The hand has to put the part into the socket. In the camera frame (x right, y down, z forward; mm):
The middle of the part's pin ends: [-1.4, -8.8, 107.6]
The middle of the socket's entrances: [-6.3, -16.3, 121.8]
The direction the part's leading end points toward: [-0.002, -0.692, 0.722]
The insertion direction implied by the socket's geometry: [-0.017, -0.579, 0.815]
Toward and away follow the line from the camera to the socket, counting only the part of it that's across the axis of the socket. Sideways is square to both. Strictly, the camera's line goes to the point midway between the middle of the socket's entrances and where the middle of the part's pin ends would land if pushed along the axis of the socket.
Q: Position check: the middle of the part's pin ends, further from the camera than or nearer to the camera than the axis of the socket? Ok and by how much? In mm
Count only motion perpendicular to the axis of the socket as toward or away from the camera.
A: 2 mm nearer
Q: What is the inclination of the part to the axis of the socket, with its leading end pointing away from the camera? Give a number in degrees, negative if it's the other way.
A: -8
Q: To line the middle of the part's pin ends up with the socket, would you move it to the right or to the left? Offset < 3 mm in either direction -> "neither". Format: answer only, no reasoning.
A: left
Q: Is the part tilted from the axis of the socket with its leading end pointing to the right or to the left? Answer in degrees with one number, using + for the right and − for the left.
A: 1
